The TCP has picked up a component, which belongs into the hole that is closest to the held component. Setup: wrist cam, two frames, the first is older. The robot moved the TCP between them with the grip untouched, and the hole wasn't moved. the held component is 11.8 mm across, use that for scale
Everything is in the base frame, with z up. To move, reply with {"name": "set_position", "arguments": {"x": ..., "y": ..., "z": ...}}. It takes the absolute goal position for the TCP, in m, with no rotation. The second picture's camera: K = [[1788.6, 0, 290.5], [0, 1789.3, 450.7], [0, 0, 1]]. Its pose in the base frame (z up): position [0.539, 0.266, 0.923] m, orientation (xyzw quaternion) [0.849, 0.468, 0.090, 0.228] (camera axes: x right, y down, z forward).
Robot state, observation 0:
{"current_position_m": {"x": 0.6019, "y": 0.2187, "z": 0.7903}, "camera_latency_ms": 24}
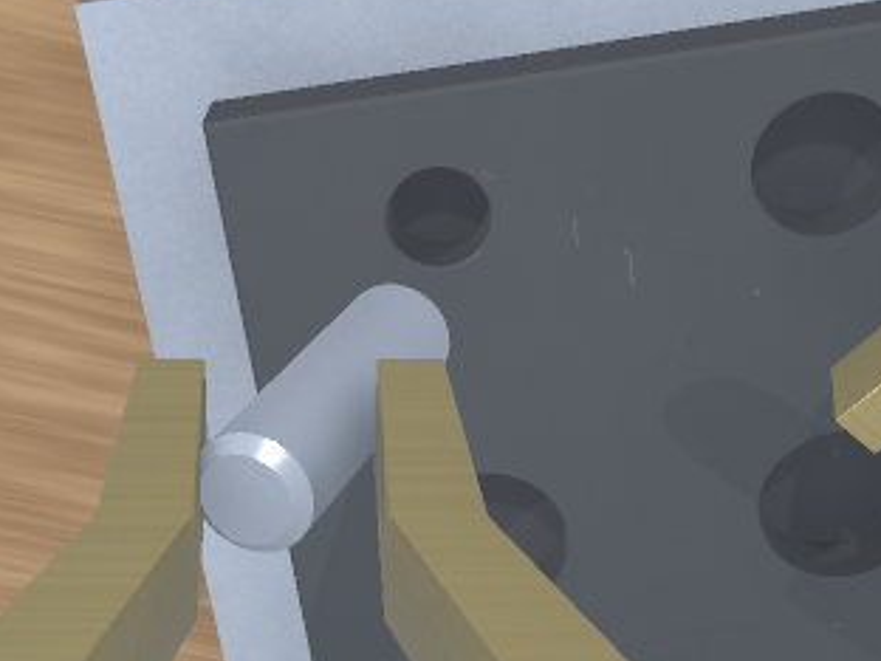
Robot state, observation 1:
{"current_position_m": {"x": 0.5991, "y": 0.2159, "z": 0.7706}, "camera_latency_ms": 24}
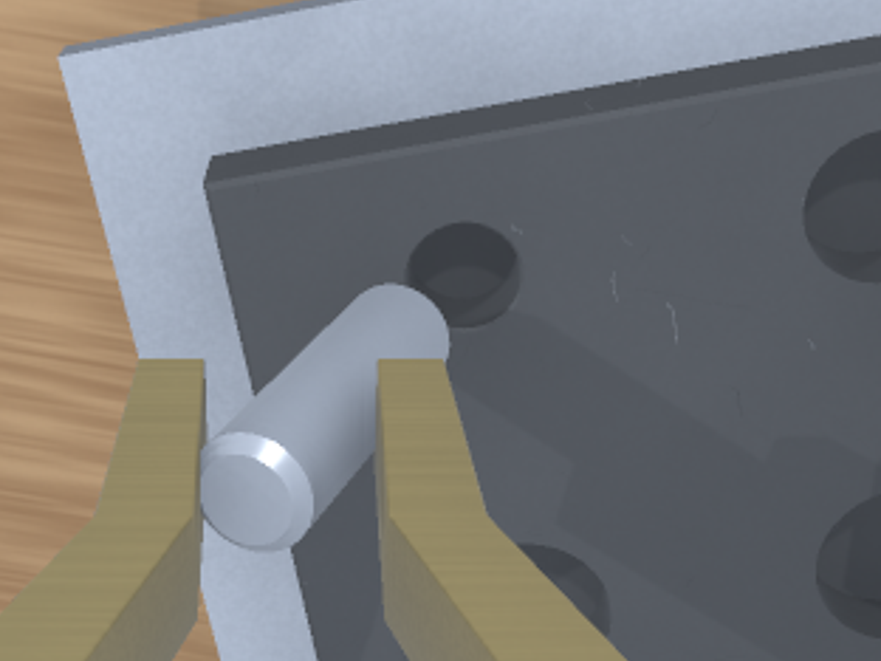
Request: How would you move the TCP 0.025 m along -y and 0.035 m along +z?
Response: {"name": "set_position", "arguments": {"x": 0.5991, "y": 0.1909, "z": 0.8056}}
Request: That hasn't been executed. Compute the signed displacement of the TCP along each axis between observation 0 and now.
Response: {"x": -0.0028, "y": -0.0028, "z": -0.0197}
